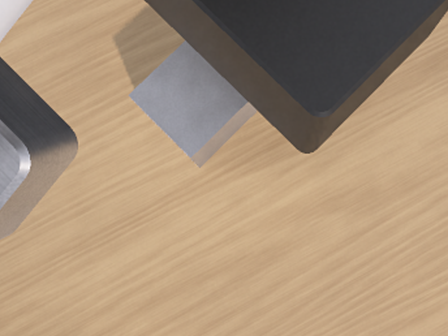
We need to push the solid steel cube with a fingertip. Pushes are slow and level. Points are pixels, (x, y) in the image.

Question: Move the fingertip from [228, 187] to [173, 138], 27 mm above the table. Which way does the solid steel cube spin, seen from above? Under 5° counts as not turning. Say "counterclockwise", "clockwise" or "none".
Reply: clockwise
